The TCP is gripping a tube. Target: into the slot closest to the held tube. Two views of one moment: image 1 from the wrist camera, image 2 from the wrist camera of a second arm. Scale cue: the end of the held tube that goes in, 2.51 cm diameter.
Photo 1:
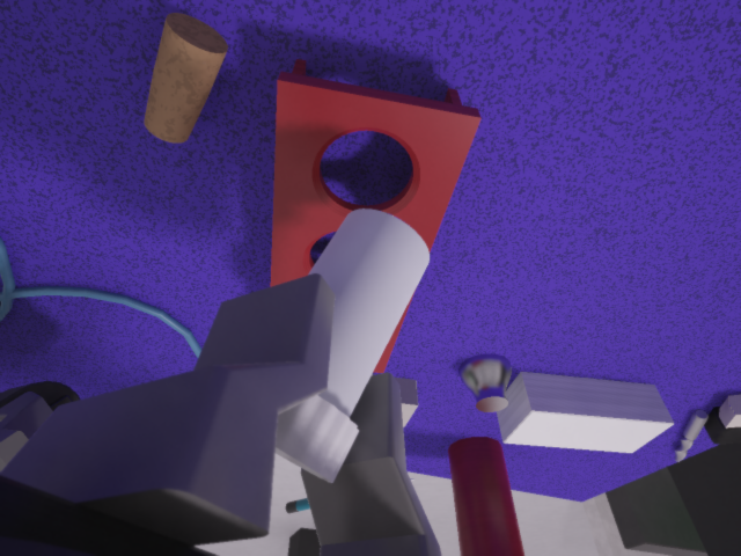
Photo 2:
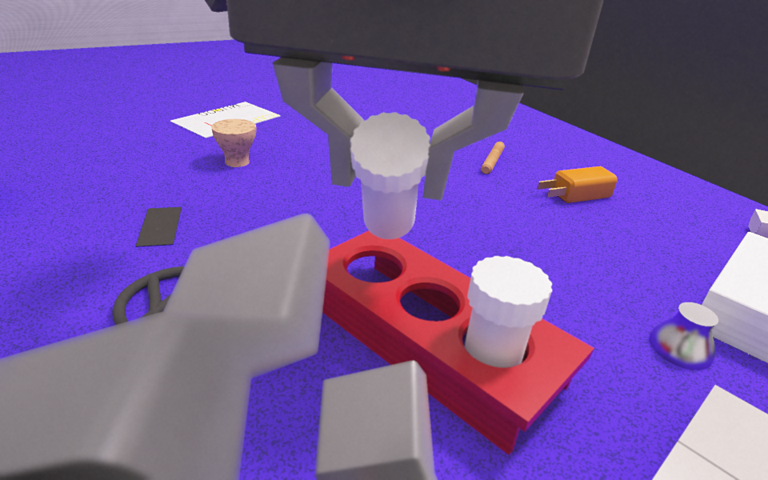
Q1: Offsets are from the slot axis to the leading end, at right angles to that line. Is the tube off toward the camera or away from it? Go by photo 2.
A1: away
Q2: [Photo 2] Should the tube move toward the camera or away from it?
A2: toward
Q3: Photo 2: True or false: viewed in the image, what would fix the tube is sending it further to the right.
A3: False
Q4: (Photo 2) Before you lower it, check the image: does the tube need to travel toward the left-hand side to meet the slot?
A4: Yes
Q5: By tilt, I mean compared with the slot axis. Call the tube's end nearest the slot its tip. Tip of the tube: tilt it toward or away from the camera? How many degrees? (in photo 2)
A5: Toward, 30°
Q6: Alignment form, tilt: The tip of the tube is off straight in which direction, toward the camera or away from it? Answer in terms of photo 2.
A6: The tip is off straight by 30° away from the camera.
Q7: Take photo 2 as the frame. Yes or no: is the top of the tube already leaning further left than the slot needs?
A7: yes
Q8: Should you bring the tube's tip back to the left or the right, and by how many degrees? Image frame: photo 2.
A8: The left, 2°
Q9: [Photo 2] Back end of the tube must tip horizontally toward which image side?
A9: Right
